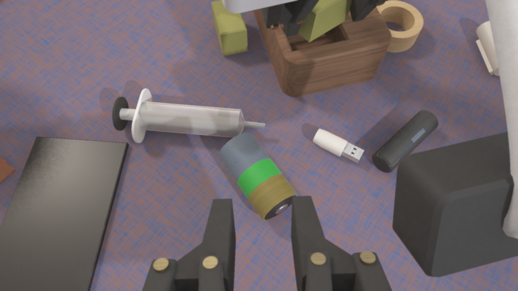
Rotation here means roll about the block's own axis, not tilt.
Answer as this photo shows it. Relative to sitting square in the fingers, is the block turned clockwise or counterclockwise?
counterclockwise
